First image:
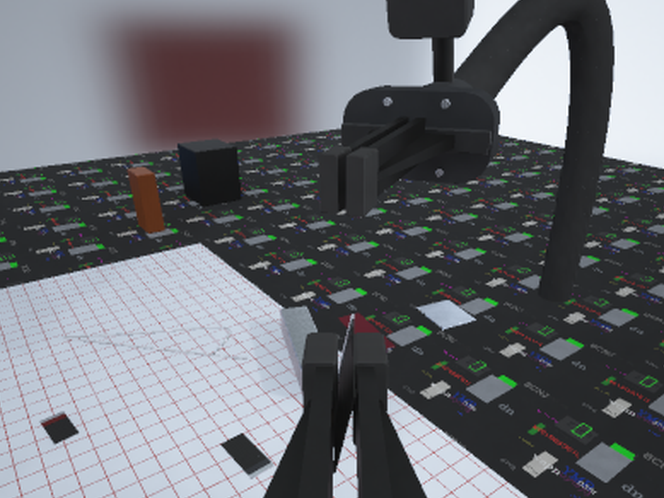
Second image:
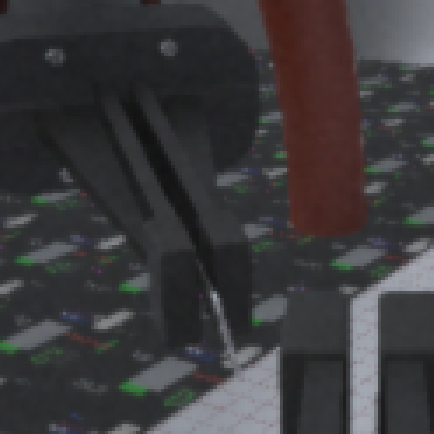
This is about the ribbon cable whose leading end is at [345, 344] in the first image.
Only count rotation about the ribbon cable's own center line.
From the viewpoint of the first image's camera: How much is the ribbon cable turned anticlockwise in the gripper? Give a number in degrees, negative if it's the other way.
-12
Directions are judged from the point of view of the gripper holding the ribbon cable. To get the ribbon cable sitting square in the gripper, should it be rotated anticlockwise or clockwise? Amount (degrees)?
anticlockwise, 12 deg
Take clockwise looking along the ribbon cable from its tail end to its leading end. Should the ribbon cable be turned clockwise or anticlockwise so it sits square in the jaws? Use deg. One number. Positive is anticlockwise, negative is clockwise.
12
